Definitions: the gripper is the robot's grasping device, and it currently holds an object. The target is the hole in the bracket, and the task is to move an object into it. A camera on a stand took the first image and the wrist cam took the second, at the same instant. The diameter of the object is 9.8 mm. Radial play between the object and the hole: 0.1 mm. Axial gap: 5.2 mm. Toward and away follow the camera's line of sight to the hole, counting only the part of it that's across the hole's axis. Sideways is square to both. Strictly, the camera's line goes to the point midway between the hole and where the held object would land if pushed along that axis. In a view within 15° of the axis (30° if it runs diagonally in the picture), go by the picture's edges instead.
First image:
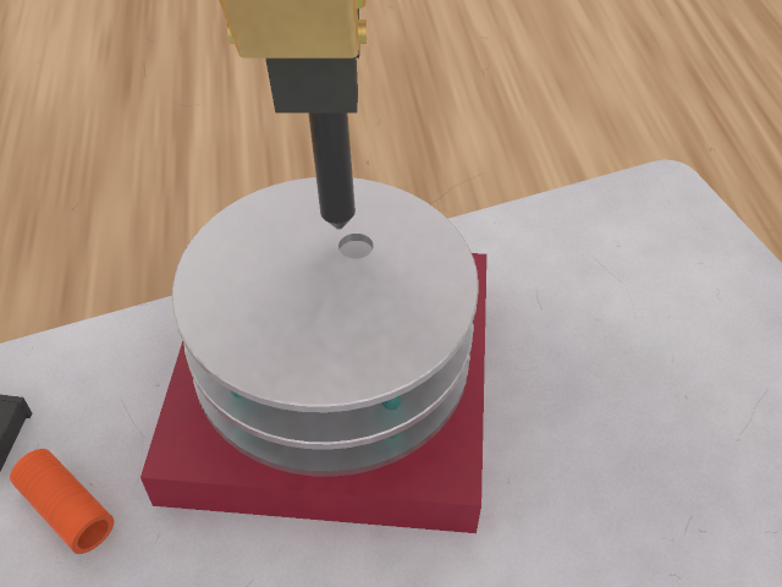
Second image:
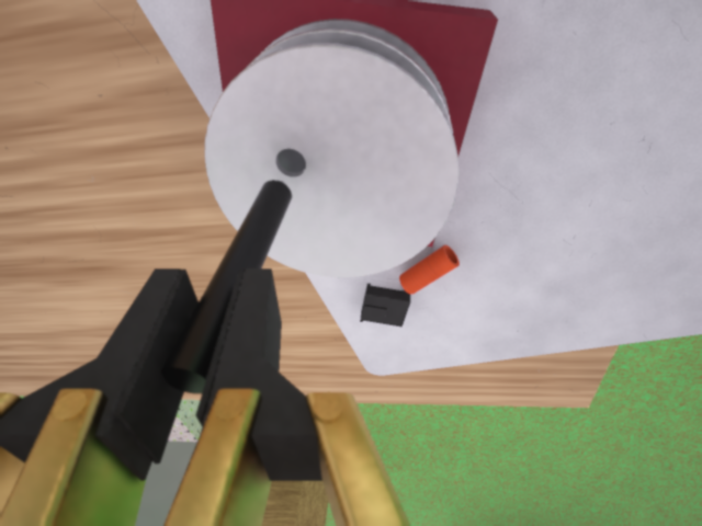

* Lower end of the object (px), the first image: [339, 227]
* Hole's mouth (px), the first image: [355, 245]
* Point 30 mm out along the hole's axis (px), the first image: [353, 165]
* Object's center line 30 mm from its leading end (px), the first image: [330, 141]
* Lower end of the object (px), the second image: [281, 183]
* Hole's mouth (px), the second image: [290, 163]
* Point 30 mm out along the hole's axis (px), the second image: [266, 215]
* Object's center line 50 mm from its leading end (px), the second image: [225, 298]
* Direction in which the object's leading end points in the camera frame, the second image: [0.14, -0.69, 0.71]
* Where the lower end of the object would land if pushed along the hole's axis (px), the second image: [285, 175]
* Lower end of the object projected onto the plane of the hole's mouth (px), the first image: [340, 239]
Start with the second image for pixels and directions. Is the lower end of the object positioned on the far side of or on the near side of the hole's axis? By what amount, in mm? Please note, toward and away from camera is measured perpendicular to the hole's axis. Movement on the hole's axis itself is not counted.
Far side, 5 mm
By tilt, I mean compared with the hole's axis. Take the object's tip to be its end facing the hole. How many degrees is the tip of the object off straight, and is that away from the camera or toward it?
3°, toward the camera
